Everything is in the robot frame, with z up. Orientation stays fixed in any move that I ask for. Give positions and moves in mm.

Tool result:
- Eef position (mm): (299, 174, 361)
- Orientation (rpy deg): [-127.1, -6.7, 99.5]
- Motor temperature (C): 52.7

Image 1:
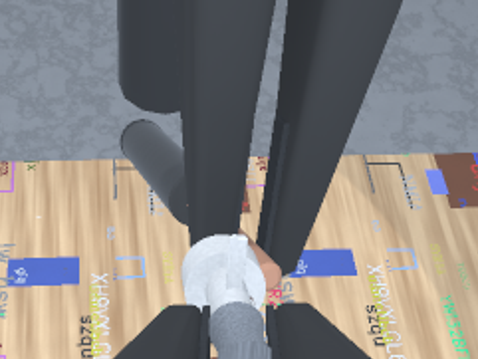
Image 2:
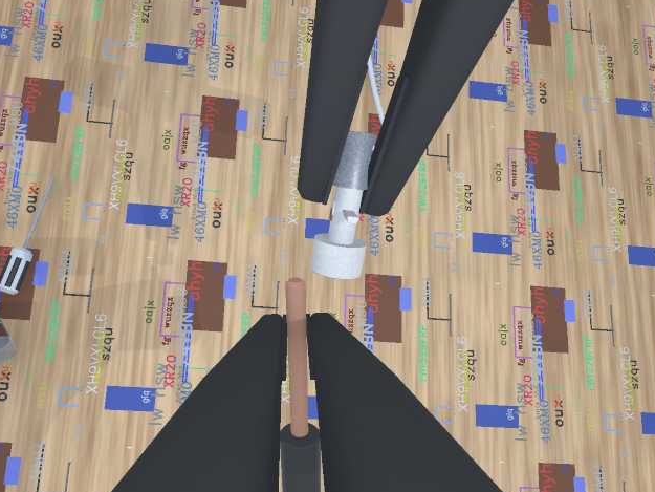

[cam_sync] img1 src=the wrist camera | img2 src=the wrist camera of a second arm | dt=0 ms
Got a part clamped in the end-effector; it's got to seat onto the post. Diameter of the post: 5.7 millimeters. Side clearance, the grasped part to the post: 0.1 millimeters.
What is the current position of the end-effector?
(299, 174, 361)
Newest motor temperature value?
52.7 C
